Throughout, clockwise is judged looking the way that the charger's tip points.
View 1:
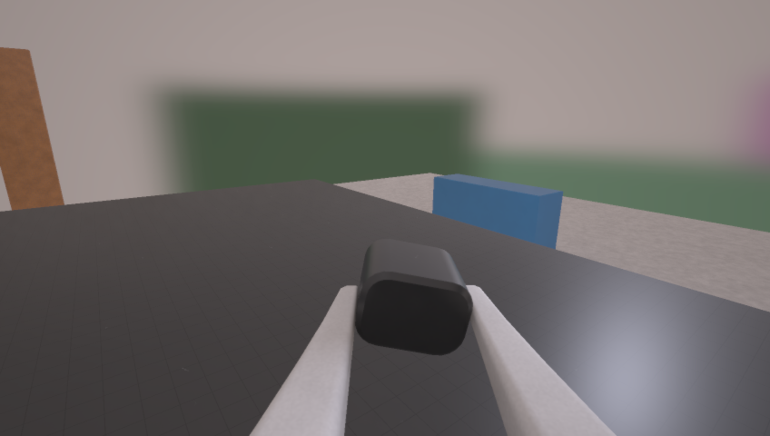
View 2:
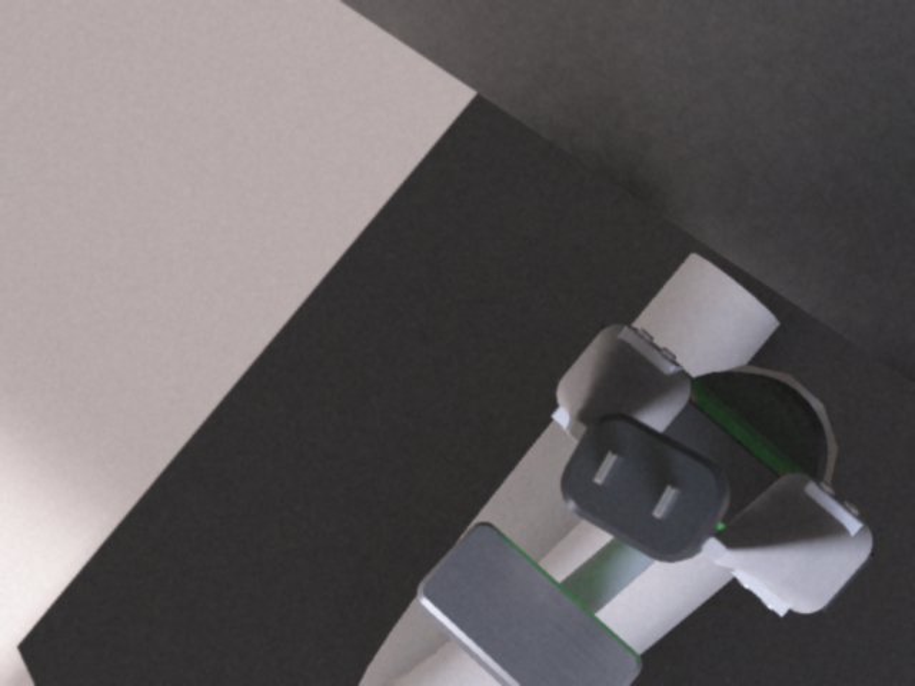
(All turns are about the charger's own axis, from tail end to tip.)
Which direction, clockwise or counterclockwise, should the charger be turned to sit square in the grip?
Counterclockwise
